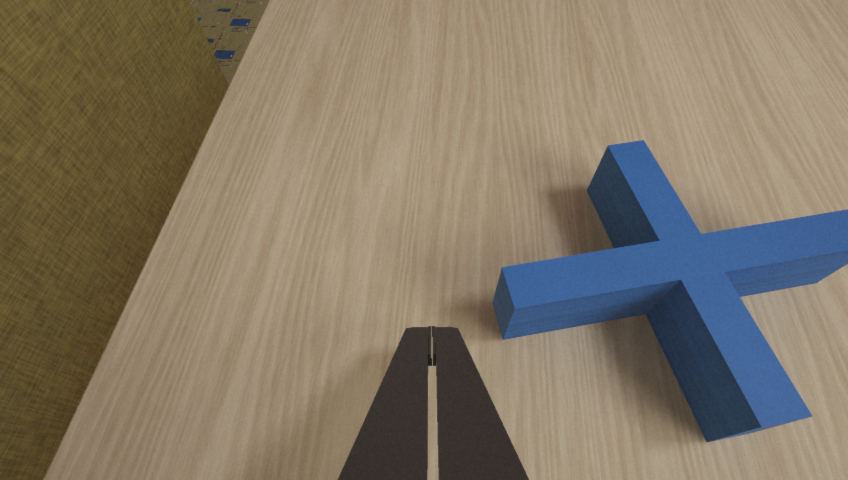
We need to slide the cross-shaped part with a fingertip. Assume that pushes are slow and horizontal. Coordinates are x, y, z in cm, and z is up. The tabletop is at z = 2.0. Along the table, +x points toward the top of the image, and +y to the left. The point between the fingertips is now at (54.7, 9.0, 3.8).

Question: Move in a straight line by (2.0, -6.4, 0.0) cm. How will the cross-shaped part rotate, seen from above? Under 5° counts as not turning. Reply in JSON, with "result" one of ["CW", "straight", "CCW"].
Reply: {"result": "straight"}
